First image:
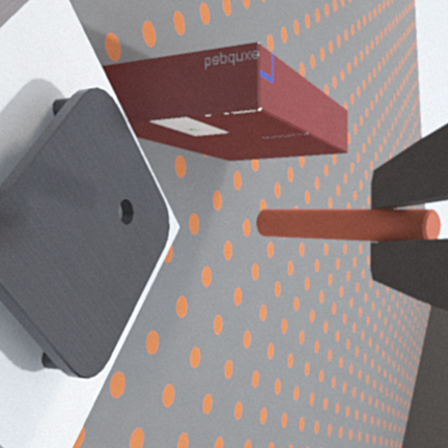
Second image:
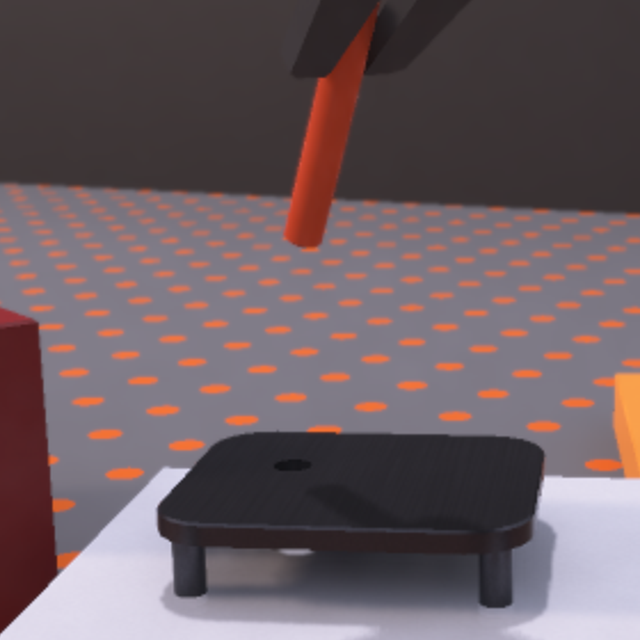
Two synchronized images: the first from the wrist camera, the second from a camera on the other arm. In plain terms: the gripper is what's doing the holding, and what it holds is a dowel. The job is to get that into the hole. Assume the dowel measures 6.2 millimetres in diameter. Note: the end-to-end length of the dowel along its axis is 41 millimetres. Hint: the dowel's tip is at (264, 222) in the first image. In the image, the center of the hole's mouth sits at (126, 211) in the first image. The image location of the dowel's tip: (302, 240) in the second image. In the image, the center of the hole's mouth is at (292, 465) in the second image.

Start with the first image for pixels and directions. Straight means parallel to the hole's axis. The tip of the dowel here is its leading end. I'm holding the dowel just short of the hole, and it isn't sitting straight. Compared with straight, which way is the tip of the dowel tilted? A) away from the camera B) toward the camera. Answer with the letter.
A
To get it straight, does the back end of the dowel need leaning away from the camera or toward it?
Away from the camera
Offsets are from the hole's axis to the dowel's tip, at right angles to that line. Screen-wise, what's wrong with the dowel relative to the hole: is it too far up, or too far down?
It's too far down on the screen.
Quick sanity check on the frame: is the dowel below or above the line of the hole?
Below
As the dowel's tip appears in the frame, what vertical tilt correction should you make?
Tip tilted down
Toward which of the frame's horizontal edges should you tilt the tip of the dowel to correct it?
Toward the bottom edge
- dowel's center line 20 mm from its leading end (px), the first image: (337, 224)
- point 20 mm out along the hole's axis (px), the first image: (197, 209)
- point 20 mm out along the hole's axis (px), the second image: (288, 346)
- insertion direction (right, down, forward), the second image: [0.01, 0.97, 0.23]
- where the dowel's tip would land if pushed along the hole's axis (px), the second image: (310, 461)
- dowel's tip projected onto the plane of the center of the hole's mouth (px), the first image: (126, 225)
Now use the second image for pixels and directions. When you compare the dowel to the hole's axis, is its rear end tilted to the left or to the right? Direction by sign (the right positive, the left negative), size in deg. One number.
14
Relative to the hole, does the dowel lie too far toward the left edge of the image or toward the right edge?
It lies too far toward the right edge.
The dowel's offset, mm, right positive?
2.9 mm
